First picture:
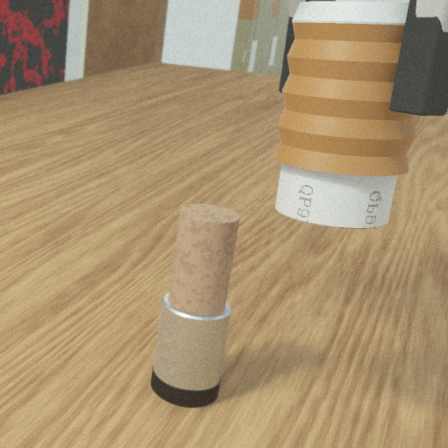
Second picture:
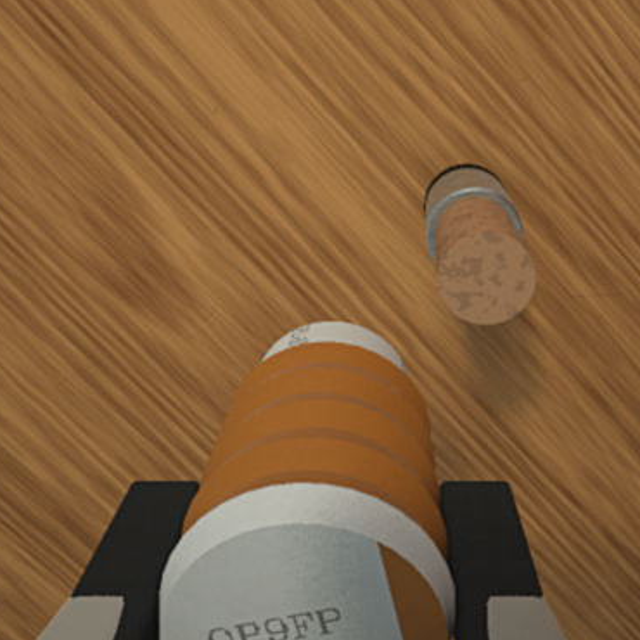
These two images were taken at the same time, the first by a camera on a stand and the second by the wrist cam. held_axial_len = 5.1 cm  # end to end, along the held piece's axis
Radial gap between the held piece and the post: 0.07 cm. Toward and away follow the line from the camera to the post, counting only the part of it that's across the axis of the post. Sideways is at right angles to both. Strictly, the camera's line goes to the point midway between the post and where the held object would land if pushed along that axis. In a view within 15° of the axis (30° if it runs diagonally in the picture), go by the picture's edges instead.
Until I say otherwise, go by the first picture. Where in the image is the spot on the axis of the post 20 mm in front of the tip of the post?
(219, 144)
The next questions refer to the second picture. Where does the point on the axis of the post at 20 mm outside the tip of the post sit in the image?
(499, 324)
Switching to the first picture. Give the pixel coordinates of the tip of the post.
(209, 213)
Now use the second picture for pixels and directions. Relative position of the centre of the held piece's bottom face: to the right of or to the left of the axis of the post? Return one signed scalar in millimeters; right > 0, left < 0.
-25
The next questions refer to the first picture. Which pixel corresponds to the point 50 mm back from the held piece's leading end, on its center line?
(365, 8)
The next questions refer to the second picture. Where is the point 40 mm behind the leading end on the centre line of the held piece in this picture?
(313, 564)
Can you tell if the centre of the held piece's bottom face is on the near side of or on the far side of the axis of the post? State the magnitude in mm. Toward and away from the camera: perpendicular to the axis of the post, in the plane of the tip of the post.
Far side, 19 mm
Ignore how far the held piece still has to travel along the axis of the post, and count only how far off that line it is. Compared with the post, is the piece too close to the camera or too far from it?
Too far
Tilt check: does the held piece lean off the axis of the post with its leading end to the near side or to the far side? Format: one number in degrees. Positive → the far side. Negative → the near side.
-1
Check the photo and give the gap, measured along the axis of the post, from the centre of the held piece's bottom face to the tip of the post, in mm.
8 mm
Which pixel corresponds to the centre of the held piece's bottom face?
(333, 392)
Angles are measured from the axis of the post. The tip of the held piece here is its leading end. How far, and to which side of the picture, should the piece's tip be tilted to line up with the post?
4° to the right
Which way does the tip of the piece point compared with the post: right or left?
Left
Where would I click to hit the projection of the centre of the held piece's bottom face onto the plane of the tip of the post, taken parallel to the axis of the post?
(338, 372)
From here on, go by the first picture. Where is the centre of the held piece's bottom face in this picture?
(329, 214)
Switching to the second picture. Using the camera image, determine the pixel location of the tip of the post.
(486, 279)
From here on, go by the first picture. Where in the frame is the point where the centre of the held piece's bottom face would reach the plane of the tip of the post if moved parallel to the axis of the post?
(324, 242)
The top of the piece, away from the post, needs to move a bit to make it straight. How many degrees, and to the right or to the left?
2° to the right
